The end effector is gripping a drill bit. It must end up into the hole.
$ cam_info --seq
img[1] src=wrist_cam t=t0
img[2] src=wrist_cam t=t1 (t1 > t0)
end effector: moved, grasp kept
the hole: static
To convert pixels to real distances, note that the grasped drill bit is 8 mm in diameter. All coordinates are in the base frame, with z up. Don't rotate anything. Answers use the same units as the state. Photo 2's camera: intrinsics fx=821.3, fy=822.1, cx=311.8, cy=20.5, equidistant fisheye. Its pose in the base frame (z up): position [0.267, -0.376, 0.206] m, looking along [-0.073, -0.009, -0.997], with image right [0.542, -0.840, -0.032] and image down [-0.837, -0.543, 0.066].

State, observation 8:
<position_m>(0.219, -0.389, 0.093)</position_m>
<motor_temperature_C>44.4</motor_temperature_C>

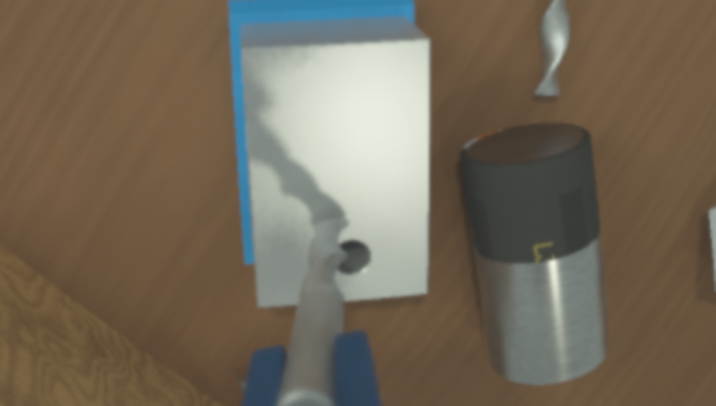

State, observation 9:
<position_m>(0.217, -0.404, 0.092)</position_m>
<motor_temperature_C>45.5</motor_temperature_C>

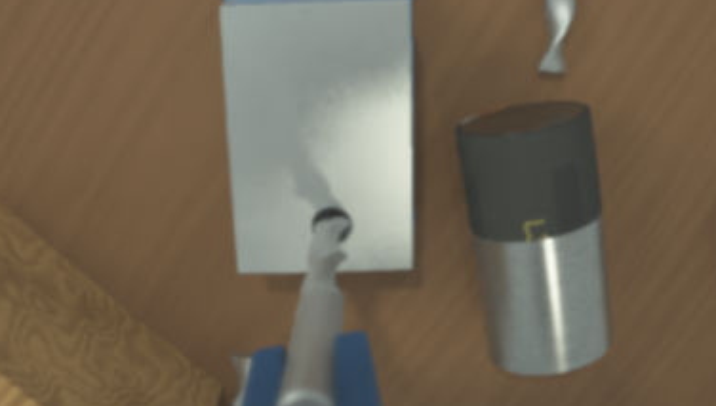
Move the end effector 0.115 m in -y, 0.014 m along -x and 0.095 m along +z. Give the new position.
(0.203, -0.519, 0.187)

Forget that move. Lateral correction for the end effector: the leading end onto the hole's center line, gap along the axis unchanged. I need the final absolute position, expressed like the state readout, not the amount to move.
(0.216, -0.405, 0.092)

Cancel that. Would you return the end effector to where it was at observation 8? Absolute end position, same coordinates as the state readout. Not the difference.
(0.219, -0.389, 0.093)
